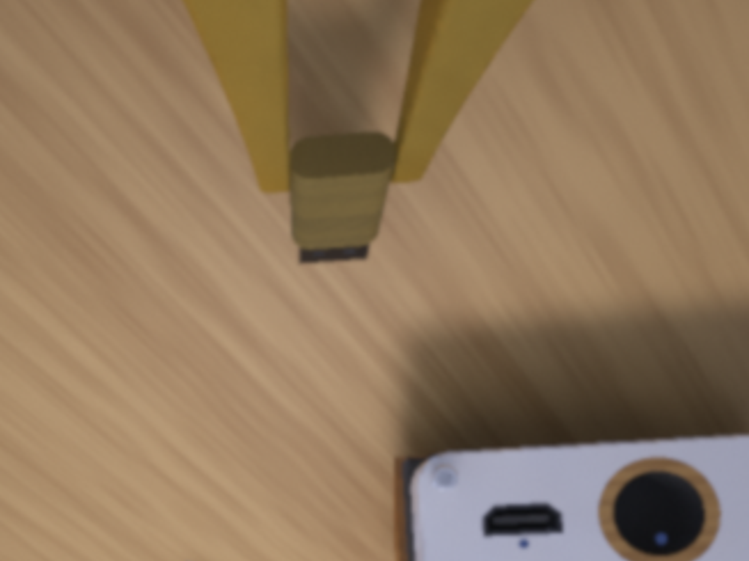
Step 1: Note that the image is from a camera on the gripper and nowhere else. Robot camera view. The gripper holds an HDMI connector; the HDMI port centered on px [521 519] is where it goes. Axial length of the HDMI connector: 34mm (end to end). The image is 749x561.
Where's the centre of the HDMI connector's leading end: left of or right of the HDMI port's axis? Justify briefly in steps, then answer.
Tip at (332, 252), HDMI port at (521, 519)
Gap along the axis ≈ 10.5 mm
Pushed straight in, it lands at (333, 268)
Its miss has a component of 184.6 px left
Scale that way ≈ 4.75 px/mm
Offset = 184.6 / 4.75 = 38.9 mm
So: left

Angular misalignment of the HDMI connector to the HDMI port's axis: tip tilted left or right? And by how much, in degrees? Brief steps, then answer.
Tip at (332, 252)
30 mm back along its center line: (340, 167)
If it were straight, that would be at (326, 188)
The difference has a component of 14.1 px right
At about 6.05 px/mm, that's 14.1 / 6.05 = 2.3 mm
Its back end leans asin(2.3 / 30) = 4° that way, so its tip points left
So: 4° left

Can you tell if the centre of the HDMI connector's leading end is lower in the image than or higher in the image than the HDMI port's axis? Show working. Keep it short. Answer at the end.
Tip at (332, 252), HDMI port at (521, 519)
Gap along the axis ≈ 10.5 mm
Pushed straight in, it lands at (333, 268)
Its miss has a component of 255.1 px up in the image
Scale that way ≈ 4.57 px/mm
Offset = 255.1 / 4.57 = 55.8 mm
So: higher

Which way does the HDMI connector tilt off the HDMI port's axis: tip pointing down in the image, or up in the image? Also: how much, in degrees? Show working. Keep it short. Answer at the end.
Tip at (332, 252)
30 mm back along its center line: (340, 167)
If it were straight, that would be at (326, 188)
The difference has a component of 20.1 px up in the image
At about 5.85 px/mm, that's 20.1 / 5.85 = 3.4 mm
Its back end leans asin(3.4 / 30) = 7° that way, so its tip points down in the image
So: 7° down
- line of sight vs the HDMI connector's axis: 27°
